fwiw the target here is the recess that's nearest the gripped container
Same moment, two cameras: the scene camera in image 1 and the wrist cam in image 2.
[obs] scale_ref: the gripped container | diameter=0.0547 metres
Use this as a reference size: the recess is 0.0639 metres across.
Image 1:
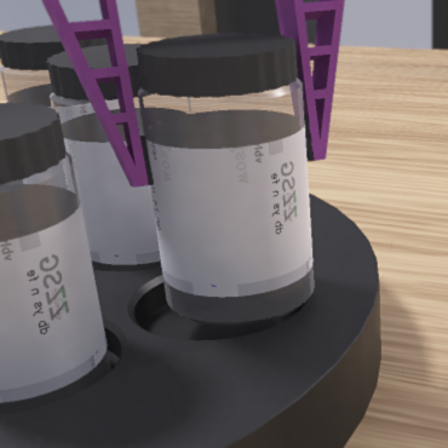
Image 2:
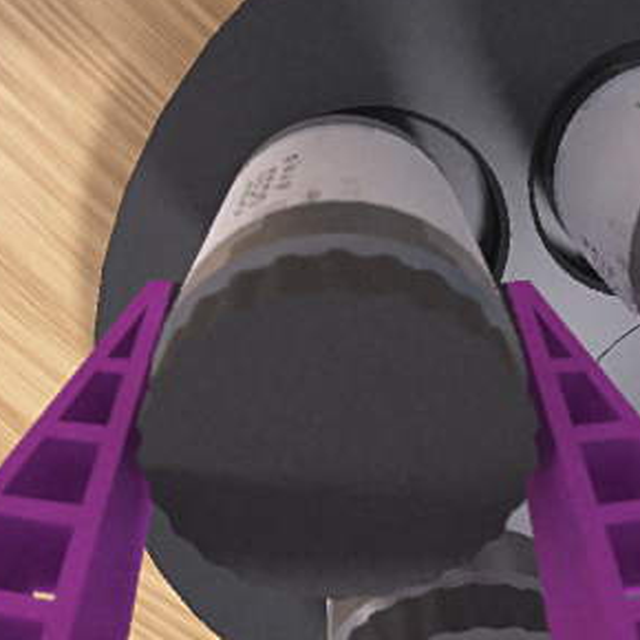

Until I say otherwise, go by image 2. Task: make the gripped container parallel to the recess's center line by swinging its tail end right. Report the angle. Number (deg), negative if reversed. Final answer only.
1

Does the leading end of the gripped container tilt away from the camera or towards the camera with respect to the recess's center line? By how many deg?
1° towards

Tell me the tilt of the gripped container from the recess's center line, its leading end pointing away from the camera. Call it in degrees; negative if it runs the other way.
-1

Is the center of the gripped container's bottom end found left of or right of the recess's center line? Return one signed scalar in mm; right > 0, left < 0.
-6.8

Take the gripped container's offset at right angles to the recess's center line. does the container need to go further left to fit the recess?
no

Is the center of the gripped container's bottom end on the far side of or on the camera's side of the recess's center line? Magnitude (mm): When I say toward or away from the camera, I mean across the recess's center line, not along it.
5.7 mm to the camera's side

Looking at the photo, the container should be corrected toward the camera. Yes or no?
No
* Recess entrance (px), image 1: [219, 296]
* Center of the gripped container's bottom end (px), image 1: [241, 294]
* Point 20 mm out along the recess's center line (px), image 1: [214, 248]
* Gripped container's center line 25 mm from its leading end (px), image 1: [235, 232]
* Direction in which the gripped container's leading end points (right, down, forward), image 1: [0.02, 0.91, 0.42]
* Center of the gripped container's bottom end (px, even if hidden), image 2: [341, 226]
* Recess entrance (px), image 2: [371, 244]
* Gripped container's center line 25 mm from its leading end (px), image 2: [341, 267]
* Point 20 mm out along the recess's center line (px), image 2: [375, 276]
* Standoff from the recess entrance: 1.6 mm
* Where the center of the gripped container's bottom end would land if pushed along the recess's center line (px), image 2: [341, 224]
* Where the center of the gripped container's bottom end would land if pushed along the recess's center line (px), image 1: [242, 298]

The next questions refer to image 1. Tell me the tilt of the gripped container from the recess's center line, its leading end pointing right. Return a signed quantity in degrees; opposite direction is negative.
0
